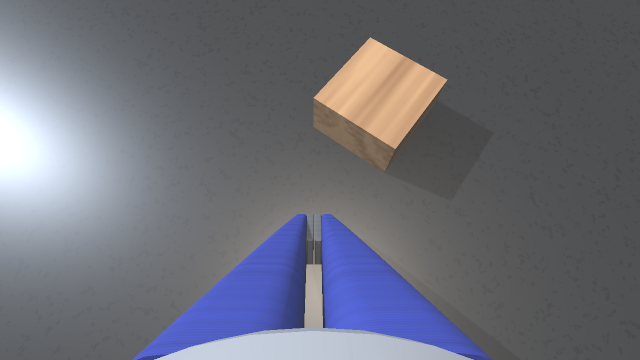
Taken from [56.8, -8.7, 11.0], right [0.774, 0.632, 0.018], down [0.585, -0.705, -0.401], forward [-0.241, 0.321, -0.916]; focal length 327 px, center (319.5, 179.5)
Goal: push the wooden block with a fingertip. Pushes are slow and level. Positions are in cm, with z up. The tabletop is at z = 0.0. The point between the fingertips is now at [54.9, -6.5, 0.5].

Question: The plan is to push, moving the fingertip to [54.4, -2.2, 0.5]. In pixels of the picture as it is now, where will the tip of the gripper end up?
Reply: [375, 132]

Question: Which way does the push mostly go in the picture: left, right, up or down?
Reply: up

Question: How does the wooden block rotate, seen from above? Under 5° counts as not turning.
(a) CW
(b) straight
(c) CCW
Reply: c

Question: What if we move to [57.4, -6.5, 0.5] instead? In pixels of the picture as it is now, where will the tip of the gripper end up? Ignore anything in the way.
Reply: [376, 275]

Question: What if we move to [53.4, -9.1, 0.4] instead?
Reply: [226, 259]
